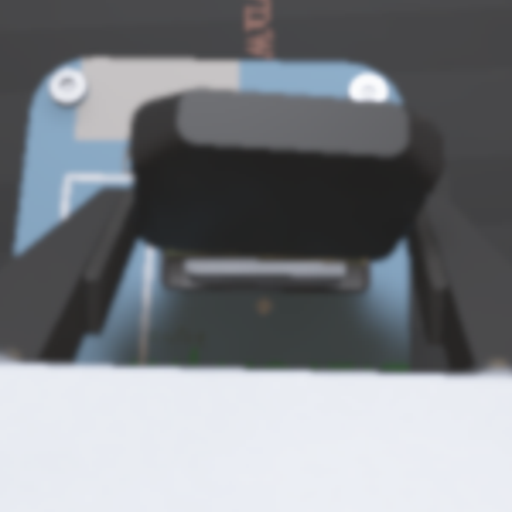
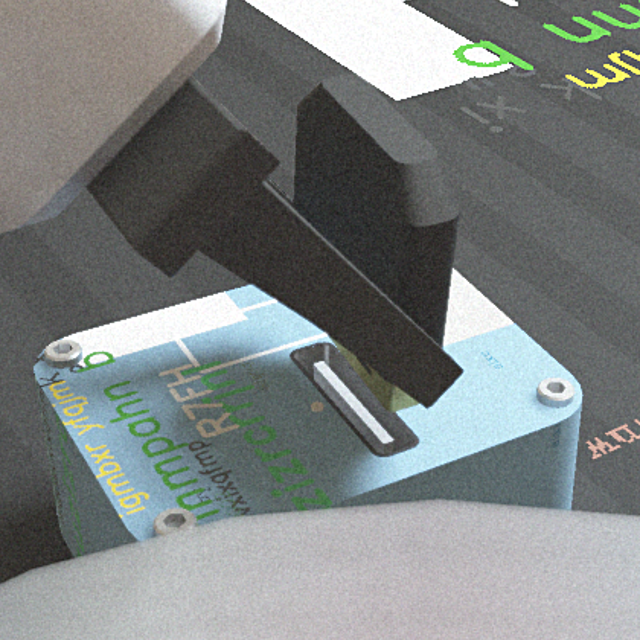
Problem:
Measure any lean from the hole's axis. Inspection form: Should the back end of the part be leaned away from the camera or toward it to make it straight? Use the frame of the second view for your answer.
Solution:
The back end should be leaned 4° away from the camera.
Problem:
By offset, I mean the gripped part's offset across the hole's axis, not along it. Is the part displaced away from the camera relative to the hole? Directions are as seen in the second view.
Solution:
Yes
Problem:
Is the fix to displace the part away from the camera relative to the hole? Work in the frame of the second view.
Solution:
No
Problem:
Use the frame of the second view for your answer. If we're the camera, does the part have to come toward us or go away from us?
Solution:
toward us
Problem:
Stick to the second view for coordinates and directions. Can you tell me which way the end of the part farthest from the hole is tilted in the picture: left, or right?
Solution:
Right
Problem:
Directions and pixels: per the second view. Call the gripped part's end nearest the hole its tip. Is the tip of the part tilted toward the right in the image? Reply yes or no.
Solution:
no
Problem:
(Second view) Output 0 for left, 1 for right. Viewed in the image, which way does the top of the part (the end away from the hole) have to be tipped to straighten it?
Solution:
0
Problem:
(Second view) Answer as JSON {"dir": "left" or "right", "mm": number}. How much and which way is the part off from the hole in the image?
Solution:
{"dir": "right", "mm": 1.2}
